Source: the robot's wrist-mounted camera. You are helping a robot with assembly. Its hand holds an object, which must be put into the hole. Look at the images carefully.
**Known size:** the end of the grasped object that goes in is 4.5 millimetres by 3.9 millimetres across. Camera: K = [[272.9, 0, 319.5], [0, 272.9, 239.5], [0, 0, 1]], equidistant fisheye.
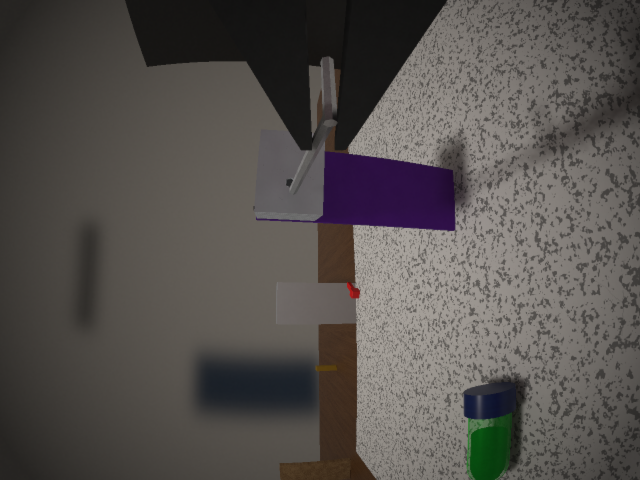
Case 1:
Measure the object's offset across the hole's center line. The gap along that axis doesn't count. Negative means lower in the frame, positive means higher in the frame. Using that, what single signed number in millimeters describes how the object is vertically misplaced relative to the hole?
-5.1 mm
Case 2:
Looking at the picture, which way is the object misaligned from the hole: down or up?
Down
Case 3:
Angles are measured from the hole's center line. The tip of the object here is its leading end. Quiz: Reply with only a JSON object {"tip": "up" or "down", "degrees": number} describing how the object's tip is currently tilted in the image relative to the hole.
{"tip": "down", "degrees": 6}
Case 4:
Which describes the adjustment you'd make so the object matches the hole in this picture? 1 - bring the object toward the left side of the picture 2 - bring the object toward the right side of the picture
1
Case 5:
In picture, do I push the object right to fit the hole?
No
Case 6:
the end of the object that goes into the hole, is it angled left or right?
left
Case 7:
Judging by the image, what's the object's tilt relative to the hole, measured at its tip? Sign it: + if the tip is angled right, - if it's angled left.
-4°
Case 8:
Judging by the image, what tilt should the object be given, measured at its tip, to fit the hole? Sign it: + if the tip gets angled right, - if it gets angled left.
4°
